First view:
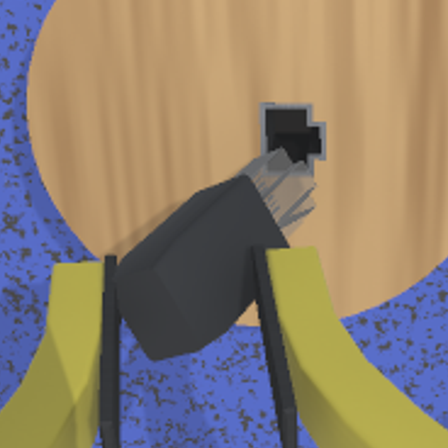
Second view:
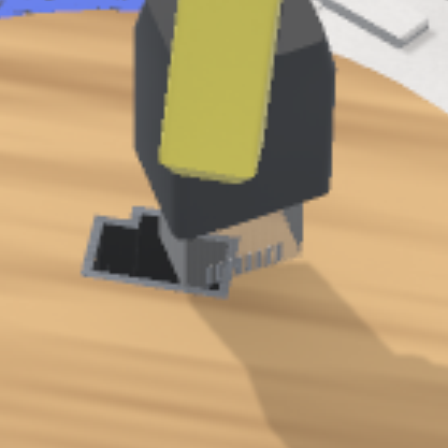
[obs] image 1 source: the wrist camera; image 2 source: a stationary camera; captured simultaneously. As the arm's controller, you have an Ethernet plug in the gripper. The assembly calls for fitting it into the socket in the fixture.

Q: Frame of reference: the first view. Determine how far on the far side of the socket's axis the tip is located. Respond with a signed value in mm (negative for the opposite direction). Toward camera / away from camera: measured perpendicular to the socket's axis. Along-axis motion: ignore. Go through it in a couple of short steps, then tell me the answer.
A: The first view: tip at (285, 182), socket at (286, 140)
The second view: tip at (230, 246), socket at (160, 256)
Let g be the gap along the axis, d the offset away from the first view's camera, and s the offset to the right in the first view
s ≈ 0.8 mm
In the first view it looks 7.0 mm out along the axis: 0.45 g + 0.89 d = 7.0
In the second view it looks 1.6 mm out along the axis: 0.75 g - 0.17 d + 0.64 s = 1.6
Solving: g = 2.9 mm, d = 6.4 mm
Answer: 6.4
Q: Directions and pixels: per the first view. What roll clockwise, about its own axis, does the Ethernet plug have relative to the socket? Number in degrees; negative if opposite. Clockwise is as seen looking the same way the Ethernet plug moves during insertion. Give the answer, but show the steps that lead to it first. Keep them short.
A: Across its tip, its midline runs from (268, 152) to (301, 211)
Matched to the socket, that would run from (284, 151) to (285, 211)
So it's rolled about 30° counterclockwise
Answer: -30
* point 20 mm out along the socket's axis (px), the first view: (276, 199)
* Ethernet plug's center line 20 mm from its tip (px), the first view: (230, 238)
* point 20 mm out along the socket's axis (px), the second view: (175, 95)
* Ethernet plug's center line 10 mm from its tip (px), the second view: (231, 195)
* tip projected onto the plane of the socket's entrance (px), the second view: (228, 269)
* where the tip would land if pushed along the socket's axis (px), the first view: (286, 174)
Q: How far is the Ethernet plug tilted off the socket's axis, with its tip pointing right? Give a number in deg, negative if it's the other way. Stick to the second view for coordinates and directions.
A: 2
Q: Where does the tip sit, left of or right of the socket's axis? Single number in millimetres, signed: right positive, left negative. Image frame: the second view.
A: 6.4
